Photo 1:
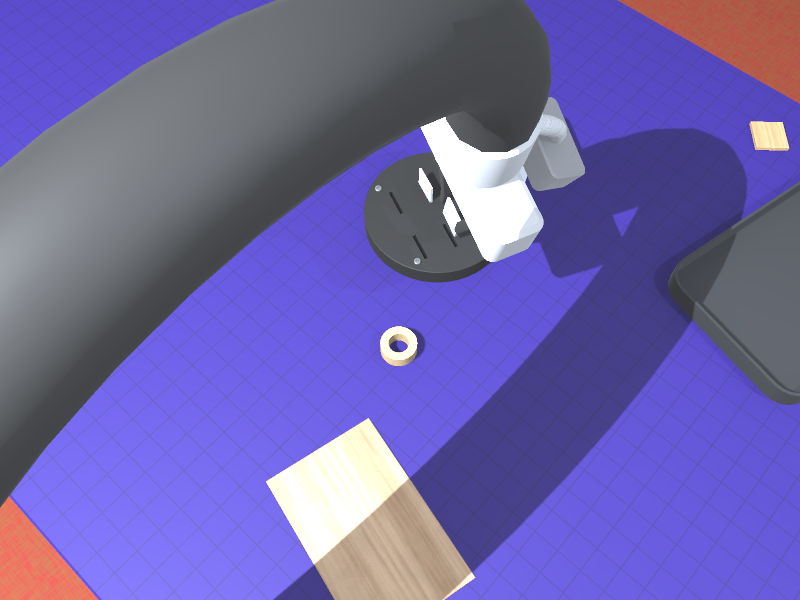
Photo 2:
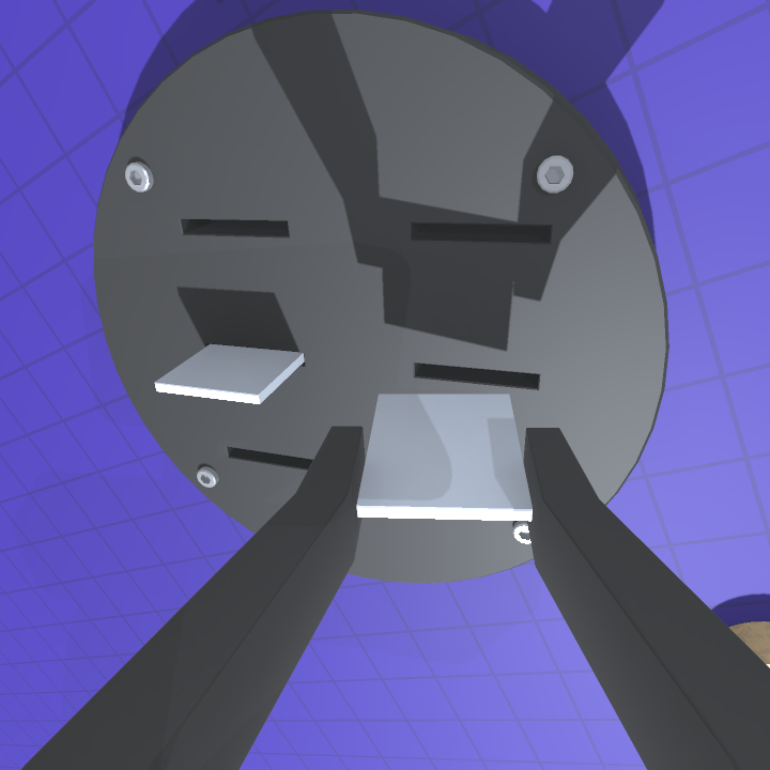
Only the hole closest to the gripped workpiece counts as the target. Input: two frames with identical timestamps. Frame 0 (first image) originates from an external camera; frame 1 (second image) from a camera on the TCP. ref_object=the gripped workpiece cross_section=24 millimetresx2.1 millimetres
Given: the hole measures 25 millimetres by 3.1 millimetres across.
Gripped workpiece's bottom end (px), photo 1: [449, 224]
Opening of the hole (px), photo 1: [450, 235]
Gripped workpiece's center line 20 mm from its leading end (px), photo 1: [452, 215]
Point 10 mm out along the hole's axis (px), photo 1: [450, 228]
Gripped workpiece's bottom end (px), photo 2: [443, 398]
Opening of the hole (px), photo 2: [474, 375]
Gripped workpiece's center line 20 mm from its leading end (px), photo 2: [443, 462]
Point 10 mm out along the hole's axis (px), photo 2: [464, 399]
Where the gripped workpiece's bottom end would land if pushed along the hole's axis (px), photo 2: [456, 372]
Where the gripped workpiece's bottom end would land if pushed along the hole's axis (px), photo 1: [448, 231]

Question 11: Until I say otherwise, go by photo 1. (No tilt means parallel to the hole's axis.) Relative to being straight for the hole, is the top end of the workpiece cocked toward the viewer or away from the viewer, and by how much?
Toward the viewer, 12°

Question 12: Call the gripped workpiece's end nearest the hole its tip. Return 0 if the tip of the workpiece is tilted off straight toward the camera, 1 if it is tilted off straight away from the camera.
1

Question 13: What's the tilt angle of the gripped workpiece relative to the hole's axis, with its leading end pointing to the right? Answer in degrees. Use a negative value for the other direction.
-5

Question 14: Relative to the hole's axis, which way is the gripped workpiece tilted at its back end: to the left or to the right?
Right

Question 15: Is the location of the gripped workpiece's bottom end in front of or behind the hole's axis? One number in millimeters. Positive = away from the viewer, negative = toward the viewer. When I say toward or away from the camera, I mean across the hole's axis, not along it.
3

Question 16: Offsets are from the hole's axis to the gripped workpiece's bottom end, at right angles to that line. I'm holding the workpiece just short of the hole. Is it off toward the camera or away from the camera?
It's off away from the camera.

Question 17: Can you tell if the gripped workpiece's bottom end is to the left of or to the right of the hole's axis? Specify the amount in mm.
Left, 2 mm

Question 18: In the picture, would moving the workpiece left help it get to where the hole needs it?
No

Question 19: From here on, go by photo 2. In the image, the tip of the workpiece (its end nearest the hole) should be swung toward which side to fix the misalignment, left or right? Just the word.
right

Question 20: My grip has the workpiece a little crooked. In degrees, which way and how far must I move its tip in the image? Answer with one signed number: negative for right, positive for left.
-13°
